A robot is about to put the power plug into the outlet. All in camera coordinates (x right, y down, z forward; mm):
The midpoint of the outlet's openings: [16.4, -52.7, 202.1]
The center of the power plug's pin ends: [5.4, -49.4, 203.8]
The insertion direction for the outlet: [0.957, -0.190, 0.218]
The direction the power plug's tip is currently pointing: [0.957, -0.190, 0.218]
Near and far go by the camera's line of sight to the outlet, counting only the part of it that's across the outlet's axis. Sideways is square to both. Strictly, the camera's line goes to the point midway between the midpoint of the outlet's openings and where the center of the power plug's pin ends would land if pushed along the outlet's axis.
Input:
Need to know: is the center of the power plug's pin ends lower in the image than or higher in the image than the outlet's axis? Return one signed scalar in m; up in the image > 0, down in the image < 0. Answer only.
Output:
-0.002

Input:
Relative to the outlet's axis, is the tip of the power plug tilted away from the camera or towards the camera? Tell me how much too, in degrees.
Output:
0°

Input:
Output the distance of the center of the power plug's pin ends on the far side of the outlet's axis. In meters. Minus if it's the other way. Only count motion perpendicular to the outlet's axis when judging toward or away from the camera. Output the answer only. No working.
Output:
0.004
